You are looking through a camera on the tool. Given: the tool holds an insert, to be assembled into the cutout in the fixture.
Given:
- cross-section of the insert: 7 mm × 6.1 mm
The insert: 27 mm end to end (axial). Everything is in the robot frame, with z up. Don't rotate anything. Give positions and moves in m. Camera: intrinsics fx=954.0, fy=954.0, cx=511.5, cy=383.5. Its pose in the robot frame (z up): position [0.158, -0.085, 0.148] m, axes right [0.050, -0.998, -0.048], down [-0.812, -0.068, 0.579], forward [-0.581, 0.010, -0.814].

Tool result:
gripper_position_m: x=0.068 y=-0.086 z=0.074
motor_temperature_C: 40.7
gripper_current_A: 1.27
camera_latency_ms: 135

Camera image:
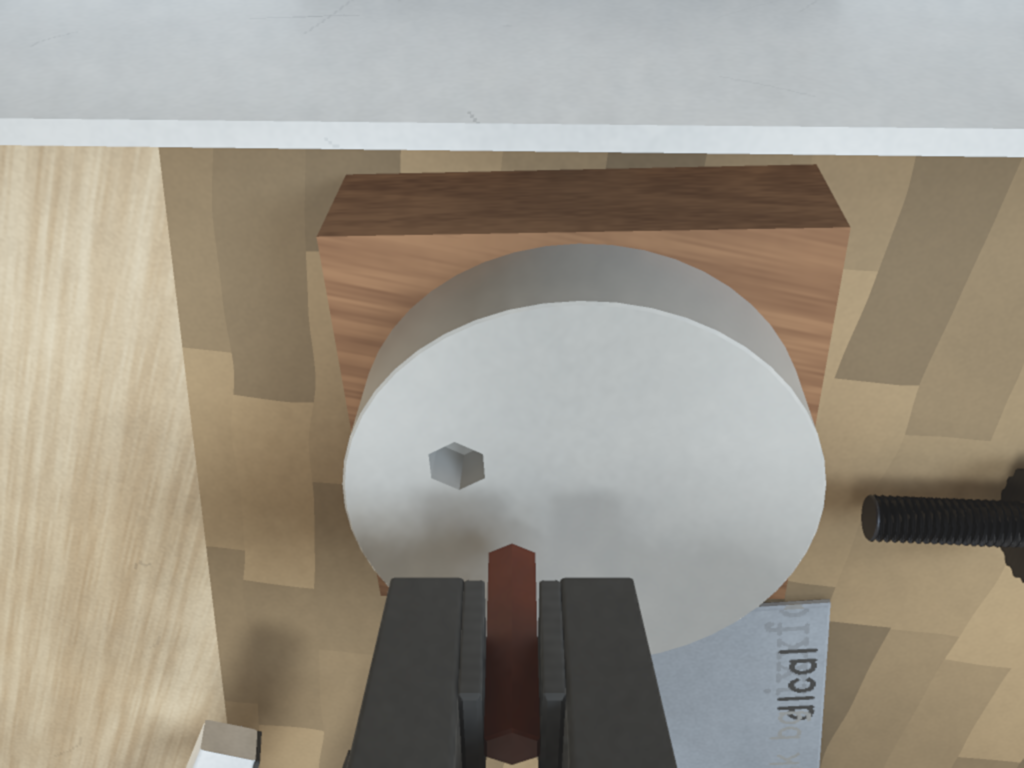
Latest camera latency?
135 ms

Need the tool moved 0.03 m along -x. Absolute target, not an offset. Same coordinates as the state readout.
x=0.038 y=-0.086 z=0.074
